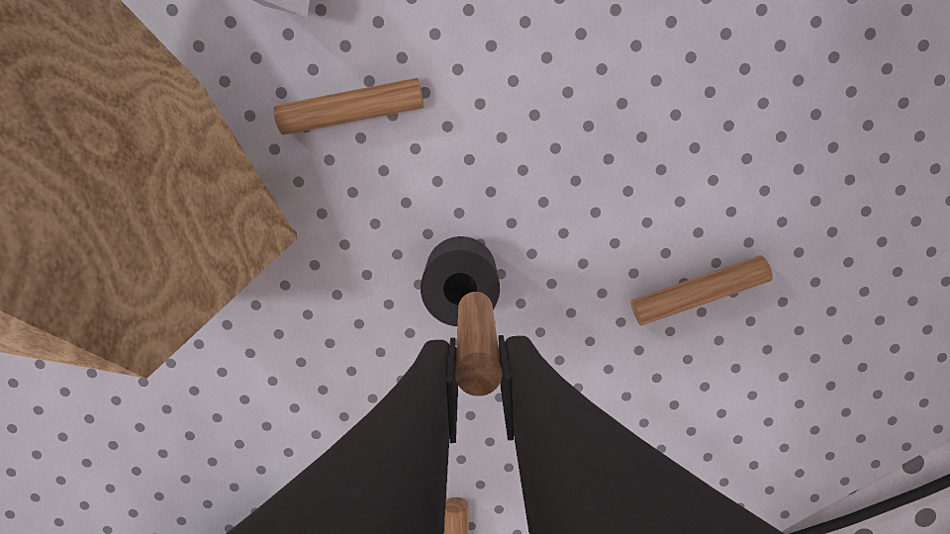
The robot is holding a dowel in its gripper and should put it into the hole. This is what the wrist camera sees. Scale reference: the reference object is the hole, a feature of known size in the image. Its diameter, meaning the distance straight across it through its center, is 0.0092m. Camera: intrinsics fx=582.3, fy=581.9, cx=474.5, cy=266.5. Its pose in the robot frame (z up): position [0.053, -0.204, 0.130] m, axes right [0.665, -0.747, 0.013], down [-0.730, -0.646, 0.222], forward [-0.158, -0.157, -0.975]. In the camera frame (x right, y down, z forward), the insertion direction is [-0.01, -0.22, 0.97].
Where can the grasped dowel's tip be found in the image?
[475, 308]
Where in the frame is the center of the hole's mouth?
[460, 289]
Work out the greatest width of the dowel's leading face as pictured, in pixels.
34 px
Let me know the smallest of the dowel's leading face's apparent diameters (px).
32 px
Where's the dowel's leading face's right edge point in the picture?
[492, 308]
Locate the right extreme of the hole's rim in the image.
[477, 289]
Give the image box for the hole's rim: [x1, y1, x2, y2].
[443, 273, 476, 305]
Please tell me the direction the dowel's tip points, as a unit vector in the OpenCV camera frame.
[-0.01, -0.22, 0.97]
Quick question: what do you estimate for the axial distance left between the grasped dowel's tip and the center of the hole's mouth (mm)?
15.4 mm
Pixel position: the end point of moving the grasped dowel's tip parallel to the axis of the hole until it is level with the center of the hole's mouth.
[474, 291]
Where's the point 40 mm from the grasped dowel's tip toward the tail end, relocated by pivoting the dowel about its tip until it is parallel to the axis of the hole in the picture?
[478, 372]
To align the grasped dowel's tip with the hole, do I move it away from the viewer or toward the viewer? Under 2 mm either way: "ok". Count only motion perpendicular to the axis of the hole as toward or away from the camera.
ok
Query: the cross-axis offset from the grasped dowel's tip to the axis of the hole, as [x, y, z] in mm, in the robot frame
[-2.1, 3.5, 0.0]
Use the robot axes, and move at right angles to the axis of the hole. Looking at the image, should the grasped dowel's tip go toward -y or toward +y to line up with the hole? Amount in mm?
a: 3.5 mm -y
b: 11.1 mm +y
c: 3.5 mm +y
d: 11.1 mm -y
c
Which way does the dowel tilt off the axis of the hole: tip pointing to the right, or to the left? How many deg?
0.0°
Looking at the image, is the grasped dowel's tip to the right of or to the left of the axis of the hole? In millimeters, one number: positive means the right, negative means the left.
4.0
